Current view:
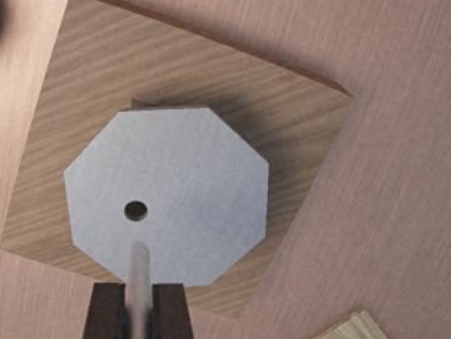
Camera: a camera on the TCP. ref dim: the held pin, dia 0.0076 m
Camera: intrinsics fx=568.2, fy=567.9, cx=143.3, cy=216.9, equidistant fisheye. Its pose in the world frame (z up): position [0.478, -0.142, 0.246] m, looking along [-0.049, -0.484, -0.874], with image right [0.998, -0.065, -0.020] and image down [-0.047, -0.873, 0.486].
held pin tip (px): (138, 247)
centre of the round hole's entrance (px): (136, 211)
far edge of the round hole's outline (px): (135, 221)
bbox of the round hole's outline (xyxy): [124, 201, 147, 221]
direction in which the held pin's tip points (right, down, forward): [0.00, -0.43, 0.90]
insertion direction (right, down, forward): [0.02, -0.49, 0.87]
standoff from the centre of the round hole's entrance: 29.6 mm
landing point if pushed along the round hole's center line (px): (140, 207)

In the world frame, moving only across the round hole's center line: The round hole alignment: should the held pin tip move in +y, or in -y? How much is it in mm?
1.7 mm -y

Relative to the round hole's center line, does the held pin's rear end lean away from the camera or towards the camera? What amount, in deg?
3.6 degrees towards

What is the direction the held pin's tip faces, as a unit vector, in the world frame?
[-0.03, -0.06, -1.00]

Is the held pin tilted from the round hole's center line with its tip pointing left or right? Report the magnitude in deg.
1.2 degrees left

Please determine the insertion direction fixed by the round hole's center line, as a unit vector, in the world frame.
[0.00, 0.00, -1.00]
